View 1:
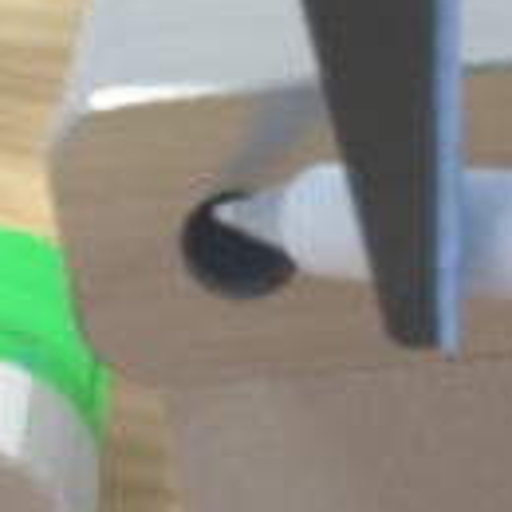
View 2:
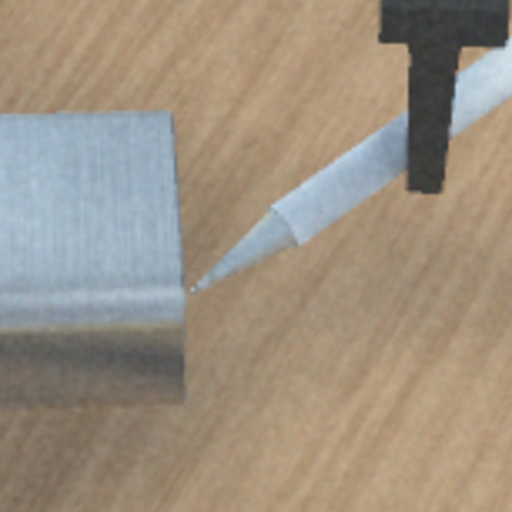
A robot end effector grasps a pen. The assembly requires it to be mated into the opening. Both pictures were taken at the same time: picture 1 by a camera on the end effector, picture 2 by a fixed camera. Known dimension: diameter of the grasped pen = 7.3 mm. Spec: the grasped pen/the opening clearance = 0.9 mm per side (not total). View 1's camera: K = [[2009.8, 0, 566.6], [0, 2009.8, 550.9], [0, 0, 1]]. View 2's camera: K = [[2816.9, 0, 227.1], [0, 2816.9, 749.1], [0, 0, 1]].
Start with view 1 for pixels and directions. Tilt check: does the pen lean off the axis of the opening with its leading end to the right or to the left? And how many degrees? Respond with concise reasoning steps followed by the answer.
Leading end at [218, 212]
30 mm back along its center line: [428, 228]
If it were straight, that would be at [201, 409]
The difference has a component of 212.1 px to the right
At about 16.38 px/mm, that's 212.1 / 16.38 = 12.9 mm
Its rear end leans asin(12.9 / 30) = 25° that way, so its leading end points to the left
Final answer: 25° left
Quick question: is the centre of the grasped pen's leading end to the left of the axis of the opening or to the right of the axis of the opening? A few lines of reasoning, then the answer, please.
Leading end at [218, 212], opening at [240, 246]
Gap along the axis ≈ 1.2 mm
Pushed straight in, it lands at [218, 205]
Its miss has a component of 24.7 px to the left
Scale that way ≈ 13.6 px/mm
Offset = 24.7 / 13.6 = 1.8 mm
Final answer: Left
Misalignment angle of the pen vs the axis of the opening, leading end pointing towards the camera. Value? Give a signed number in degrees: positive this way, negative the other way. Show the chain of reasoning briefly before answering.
Leading end at [218, 212]
30 mm back along its center line: [428, 228]
If it were straight, that would be at [201, 409]
The difference has a component of 162.6 px nearer to the camera
At about 14.65 px/mm, that's 162.6 / 14.65 = 11.1 mm
Its rear end leans asin(11.1 / 30) = 22° that way, so its leading end points further from the camera
Final answer: -22
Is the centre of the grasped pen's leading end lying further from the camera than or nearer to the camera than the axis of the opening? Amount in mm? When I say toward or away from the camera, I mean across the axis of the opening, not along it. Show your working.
View 1: leading end at [218, 212], opening at [240, 246]
View 2: leading end at [191, 292], opening at [183, 305]
Let g be the gap along the axis, d the offset away from view 1's camera, and s the offset to the right in view 1
s ≈ -1.8 mm
In view 1 it looks -2.4 mm out along the axis: 0.41 g + 0.91 d + 0.01 s = -2.4
In view 2 it looks 1.3 mm out along the axis: 1.0 g - 0.01 d - 0.02 s = 1.3
Solving: g = 1.2 mm, d = -3.2 mm
Final answer: 3.2 mm nearer
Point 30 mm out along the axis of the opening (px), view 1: [228, 446]
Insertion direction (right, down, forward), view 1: [-0.11, -0.54, 0.83]
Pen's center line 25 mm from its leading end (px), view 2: [324, 198]
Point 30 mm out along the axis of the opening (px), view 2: [382, 298]
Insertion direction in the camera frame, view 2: [-1.00, 0.04, -0.04]
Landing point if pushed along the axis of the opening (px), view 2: [183, 292]
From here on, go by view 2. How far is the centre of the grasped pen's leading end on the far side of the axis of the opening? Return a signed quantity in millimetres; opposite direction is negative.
-3.1
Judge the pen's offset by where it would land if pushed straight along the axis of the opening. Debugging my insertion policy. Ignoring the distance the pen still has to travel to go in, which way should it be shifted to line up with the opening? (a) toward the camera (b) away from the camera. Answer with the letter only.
b
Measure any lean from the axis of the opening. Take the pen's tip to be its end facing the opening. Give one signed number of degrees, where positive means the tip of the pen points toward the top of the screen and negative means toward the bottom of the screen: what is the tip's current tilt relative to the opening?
-32
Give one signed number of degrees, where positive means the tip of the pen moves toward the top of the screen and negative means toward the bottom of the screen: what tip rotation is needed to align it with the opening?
32
